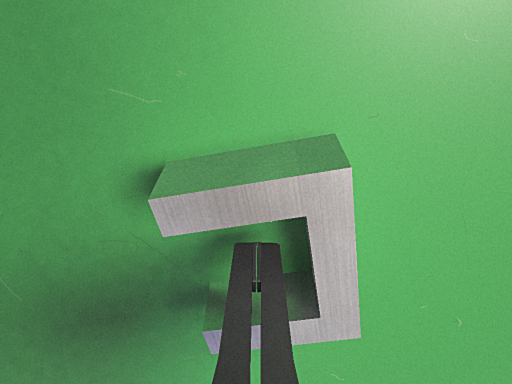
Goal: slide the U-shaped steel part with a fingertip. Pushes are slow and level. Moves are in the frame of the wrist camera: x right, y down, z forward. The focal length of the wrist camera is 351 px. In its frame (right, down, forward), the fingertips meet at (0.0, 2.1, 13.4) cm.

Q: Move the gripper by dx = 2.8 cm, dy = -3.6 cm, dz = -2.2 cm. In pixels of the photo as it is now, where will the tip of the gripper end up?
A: (346, 146)

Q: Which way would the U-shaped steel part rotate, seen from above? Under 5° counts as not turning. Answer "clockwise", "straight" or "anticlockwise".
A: clockwise

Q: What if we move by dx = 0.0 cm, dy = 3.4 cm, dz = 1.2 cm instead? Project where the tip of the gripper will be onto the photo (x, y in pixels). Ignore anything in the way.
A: (256, 325)
